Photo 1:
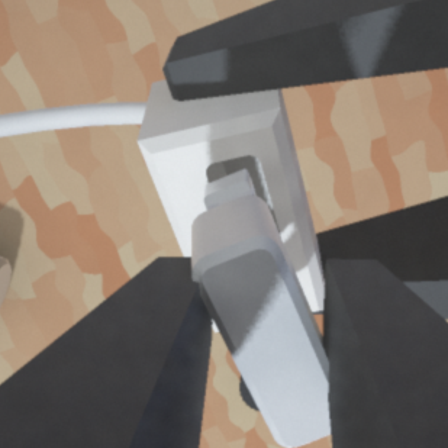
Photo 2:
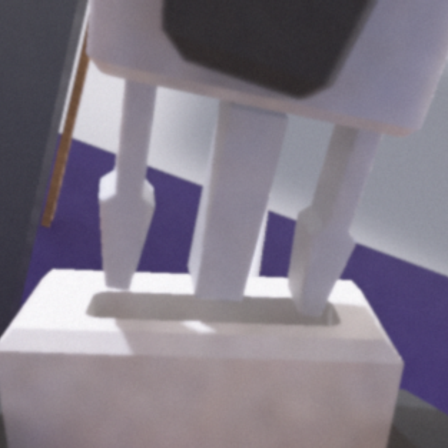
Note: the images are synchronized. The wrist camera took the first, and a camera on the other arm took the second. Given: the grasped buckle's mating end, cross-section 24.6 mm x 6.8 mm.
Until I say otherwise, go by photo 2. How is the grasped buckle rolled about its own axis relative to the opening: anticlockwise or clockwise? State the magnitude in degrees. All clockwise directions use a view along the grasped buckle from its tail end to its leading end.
Anticlockwise, 7.0°
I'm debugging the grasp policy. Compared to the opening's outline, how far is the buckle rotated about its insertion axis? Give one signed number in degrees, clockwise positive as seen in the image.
-7.0°
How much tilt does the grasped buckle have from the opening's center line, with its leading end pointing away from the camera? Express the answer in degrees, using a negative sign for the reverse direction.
6.3
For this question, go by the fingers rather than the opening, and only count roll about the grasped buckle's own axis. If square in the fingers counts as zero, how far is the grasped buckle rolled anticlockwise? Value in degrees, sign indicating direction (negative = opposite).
22.1
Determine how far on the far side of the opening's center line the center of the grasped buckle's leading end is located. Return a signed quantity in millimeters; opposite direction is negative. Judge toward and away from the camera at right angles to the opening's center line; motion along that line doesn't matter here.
0.0
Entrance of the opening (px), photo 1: (252, 231)
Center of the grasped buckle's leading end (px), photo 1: (253, 240)
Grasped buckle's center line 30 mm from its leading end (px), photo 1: (276, 345)
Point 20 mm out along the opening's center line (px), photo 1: (255, 315)
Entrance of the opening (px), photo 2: (213, 307)
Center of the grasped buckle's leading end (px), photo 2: (213, 287)
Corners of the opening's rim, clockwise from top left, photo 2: (94, 290), (330, 298), (343, 327), (81, 317)
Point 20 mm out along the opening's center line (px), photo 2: (221, 94)
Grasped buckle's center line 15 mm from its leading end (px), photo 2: (247, 135)
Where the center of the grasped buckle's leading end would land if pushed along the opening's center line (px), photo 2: (212, 307)
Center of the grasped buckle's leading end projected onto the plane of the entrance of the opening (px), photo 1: (252, 232)
